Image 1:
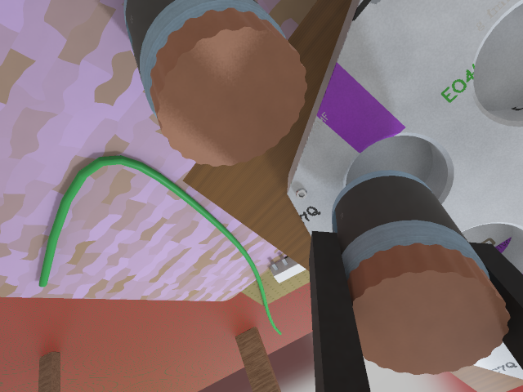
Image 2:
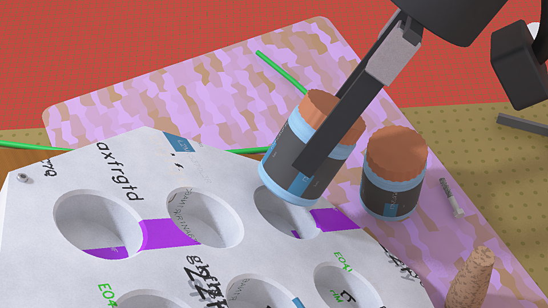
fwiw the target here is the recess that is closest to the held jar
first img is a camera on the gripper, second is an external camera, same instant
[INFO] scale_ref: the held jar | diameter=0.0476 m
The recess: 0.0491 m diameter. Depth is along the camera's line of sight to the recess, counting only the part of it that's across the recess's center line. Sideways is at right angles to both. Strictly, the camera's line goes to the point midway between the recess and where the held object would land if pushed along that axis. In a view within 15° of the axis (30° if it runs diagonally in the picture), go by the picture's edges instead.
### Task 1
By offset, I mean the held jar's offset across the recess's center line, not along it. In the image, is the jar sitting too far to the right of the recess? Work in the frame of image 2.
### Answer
No
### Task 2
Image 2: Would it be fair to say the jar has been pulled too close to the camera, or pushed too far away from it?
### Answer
pushed
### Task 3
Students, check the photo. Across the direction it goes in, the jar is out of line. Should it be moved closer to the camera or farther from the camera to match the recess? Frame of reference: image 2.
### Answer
Closer
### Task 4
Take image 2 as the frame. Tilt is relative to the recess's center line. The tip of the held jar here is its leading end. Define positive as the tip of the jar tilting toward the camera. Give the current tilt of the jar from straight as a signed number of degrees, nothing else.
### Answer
3
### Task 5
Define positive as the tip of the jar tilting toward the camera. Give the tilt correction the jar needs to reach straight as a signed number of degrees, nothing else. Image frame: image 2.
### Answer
-3
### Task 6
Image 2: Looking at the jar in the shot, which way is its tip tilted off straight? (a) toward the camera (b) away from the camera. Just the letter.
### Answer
a
